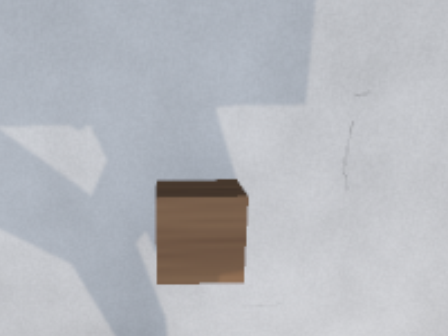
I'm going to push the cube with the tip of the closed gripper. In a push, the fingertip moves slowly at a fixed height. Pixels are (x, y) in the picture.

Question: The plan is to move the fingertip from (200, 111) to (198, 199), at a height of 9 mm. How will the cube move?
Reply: It slides along with almost no turn.
